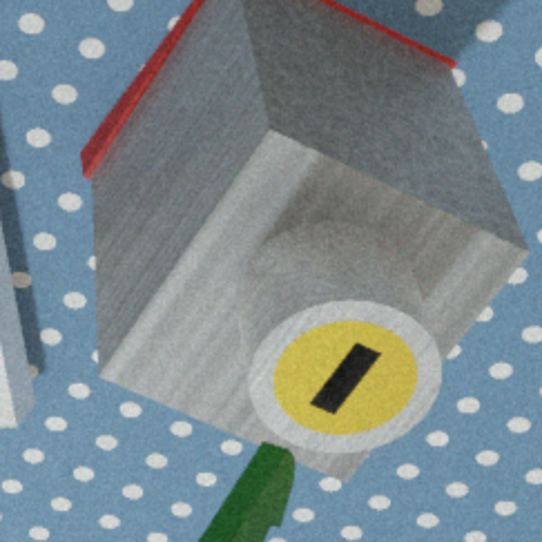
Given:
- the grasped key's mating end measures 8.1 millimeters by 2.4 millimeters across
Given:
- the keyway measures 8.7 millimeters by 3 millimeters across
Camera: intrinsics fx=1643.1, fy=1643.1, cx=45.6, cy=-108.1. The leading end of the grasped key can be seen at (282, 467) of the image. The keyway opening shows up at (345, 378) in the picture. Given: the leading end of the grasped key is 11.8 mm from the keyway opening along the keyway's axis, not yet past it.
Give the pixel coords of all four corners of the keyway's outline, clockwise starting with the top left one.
(356, 341), (382, 353), (334, 415), (308, 403)
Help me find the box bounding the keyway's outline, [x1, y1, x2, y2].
[308, 341, 382, 415]
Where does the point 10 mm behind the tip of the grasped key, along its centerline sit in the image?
(245, 527)
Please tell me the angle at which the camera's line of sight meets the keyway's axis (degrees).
41
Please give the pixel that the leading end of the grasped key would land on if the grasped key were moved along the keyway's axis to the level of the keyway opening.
(267, 379)
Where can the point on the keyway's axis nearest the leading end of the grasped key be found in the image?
(365, 466)
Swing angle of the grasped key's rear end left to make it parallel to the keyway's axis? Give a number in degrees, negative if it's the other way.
-23
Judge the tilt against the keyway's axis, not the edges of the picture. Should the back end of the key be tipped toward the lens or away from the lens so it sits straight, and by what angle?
Away from the lens, 16°
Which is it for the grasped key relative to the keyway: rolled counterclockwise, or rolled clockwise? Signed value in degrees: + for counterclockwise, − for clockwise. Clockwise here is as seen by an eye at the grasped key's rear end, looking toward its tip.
27
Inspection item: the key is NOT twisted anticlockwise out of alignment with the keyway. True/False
False
